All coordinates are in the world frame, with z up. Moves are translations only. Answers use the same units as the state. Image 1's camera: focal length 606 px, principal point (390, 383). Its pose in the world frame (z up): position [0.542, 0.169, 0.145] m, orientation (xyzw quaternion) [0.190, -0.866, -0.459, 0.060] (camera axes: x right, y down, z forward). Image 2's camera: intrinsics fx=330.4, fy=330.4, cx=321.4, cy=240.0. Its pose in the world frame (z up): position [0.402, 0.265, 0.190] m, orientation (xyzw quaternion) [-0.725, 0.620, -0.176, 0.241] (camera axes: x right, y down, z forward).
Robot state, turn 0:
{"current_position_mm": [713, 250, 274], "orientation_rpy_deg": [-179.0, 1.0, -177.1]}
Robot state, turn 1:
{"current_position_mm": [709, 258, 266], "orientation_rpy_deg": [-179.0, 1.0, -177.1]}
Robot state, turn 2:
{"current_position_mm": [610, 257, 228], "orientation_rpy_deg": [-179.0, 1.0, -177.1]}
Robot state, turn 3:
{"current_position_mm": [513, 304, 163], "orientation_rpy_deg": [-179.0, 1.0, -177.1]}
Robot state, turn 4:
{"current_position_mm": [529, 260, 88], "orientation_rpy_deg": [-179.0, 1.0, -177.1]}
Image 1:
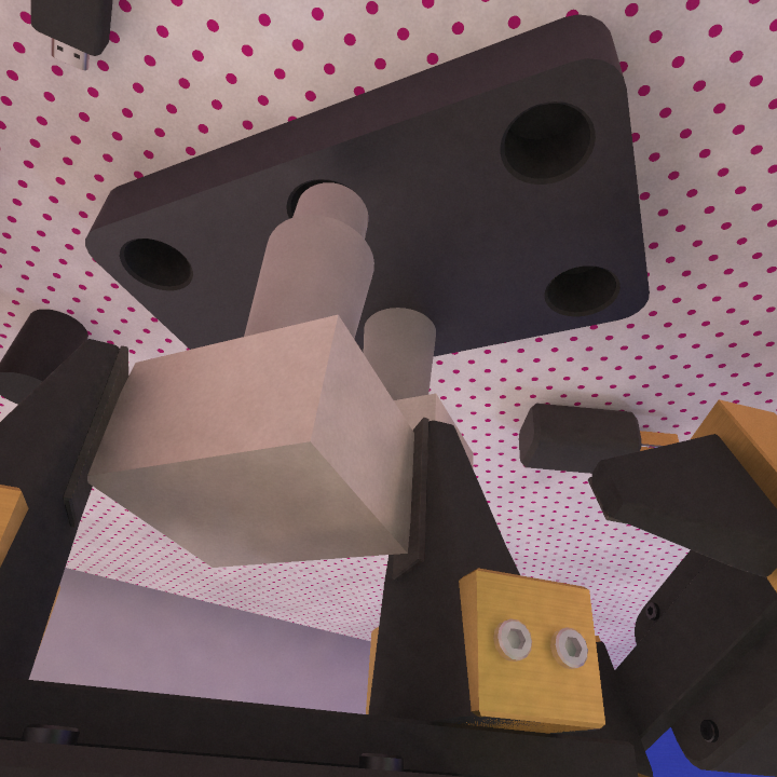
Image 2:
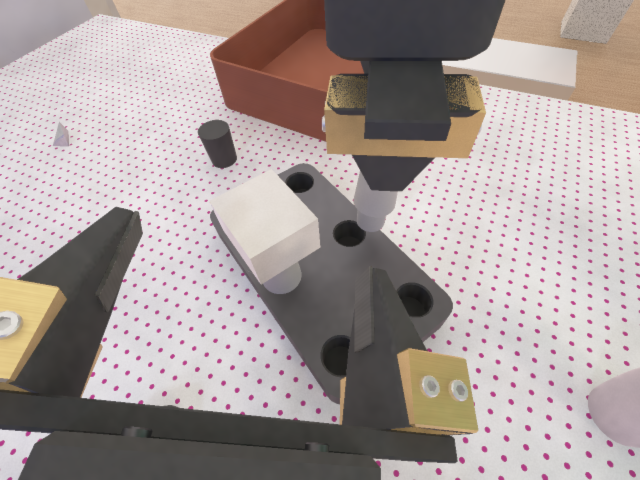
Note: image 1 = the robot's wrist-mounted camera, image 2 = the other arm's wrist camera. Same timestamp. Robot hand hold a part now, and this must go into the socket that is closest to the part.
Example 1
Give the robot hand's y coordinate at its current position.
260 mm

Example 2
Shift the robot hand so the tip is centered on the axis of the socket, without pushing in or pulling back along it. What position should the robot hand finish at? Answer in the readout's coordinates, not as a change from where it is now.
[529, 272, 88]

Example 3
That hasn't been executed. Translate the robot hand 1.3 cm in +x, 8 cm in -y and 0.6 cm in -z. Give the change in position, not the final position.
[13, -80, -6]
